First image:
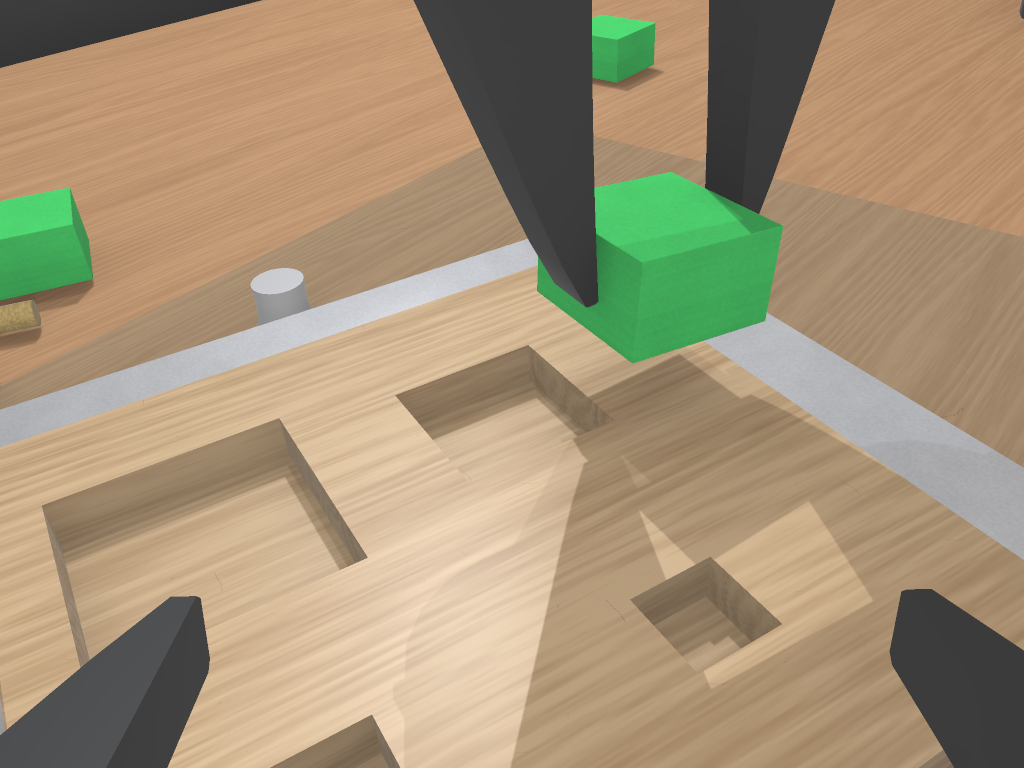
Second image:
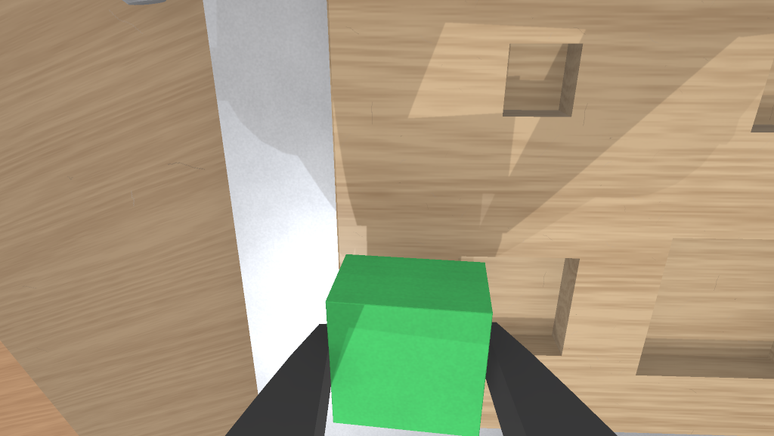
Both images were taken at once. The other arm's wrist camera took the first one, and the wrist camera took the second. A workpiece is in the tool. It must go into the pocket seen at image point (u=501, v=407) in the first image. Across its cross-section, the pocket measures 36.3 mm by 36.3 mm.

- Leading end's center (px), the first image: x=648, y=306
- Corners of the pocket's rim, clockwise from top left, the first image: x=395, y=395, x=528, y=344, x=614, y=420, x=469, y=483
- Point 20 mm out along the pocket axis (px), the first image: x=496, y=332
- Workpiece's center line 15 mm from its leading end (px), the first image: x=655, y=242
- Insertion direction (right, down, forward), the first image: [0.05, 0.81, 0.59]
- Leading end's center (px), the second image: x=412, y=315
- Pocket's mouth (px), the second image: x=512, y=308
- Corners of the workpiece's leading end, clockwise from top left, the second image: x=346, y=253, x=484, y=262, x=474, y=372, x=350, y=361
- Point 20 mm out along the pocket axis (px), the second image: x=528, y=349
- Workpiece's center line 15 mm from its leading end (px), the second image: x=408, y=353
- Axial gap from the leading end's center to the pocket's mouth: 20.5 mm
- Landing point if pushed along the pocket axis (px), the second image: x=411, y=276
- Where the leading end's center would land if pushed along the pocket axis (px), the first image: x=644, y=382
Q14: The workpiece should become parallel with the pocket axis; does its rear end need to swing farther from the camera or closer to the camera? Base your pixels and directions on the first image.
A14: Closer
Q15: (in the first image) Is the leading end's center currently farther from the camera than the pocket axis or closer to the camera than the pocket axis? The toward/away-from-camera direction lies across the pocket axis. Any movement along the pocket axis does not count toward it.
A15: Farther
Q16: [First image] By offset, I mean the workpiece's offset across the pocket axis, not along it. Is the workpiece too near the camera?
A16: No
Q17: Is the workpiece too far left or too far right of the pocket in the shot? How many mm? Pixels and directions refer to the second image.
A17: Left, 28.4 mm
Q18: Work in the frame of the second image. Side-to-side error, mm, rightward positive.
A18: -28.4 mm
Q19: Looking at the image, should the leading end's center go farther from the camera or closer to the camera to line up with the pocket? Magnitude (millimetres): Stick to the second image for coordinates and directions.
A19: 18.2 mm farther
